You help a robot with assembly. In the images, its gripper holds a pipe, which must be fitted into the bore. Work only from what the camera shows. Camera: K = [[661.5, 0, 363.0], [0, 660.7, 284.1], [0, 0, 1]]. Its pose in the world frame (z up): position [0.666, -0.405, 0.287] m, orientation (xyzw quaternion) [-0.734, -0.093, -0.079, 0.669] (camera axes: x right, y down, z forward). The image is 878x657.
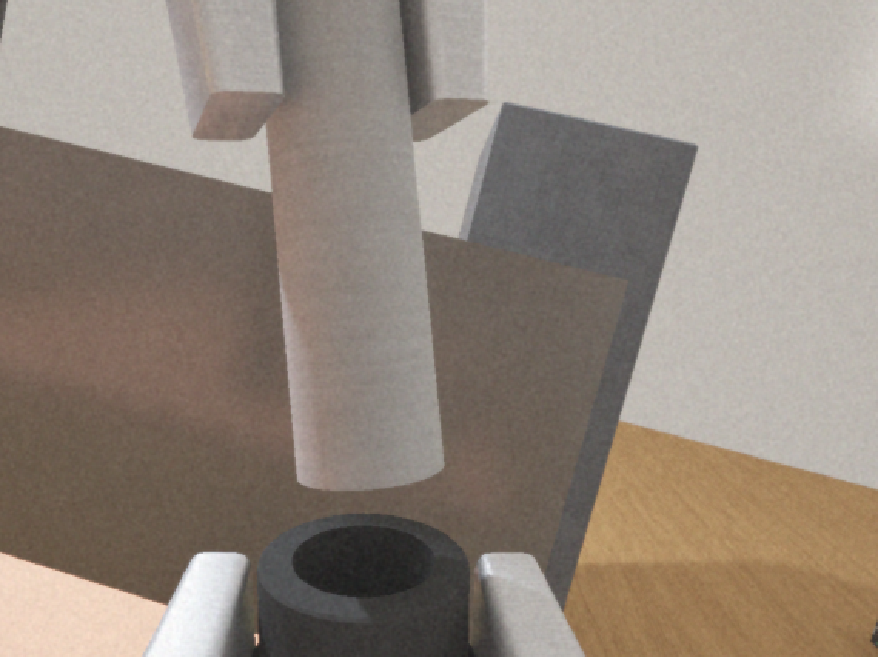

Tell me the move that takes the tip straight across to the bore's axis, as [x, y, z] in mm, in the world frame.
[-1.0, 3.2, -0.3]
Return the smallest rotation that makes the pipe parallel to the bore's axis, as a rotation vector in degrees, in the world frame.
[7, 6, 2]
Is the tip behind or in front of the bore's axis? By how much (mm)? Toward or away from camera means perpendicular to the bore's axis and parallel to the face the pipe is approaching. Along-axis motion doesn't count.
In front, 3 mm
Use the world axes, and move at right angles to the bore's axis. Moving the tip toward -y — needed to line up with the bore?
No
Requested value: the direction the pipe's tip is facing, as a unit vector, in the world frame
[0.33, -0.12, -0.94]
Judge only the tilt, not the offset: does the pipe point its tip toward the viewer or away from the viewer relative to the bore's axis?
Toward
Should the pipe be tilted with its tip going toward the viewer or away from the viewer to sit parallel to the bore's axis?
Away
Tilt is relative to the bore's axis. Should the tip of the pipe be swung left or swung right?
It should be swung left.
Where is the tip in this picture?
[370, 469]
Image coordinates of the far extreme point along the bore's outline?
[363, 525]
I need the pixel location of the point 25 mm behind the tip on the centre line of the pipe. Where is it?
[353, 284]
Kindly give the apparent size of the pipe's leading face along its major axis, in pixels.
147 px
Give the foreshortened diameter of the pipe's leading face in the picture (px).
36 px
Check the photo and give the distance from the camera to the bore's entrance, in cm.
10.1 cm
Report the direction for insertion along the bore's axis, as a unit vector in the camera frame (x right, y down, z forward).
[0.00, 1.00, 0.09]
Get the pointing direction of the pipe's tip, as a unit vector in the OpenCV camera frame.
[0.09, 1.00, -0.03]
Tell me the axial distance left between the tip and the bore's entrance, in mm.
14 mm
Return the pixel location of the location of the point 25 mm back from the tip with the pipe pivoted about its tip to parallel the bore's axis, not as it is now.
[370, 284]
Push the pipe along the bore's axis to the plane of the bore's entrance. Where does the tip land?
[370, 569]
